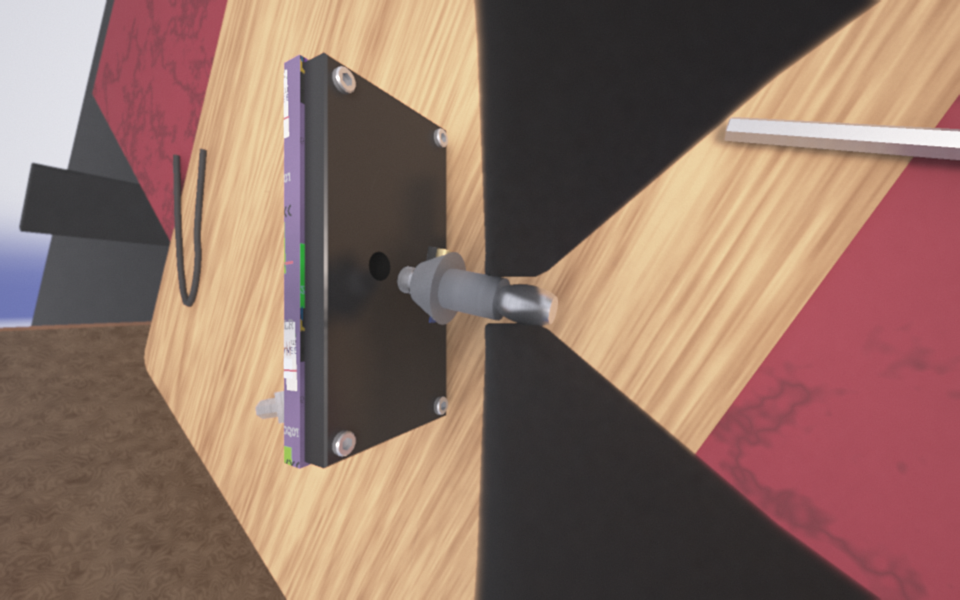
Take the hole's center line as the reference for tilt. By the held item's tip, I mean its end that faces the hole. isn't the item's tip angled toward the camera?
yes
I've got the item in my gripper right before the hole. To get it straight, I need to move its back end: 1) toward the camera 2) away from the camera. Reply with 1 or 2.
1
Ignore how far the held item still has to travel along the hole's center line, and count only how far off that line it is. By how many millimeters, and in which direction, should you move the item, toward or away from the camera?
2.5 mm toward the camera
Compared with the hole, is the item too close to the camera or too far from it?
Too far
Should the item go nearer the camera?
Yes
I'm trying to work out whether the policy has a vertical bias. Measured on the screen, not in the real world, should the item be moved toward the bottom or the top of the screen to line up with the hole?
Top
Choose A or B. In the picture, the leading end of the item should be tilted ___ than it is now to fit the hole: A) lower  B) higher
A
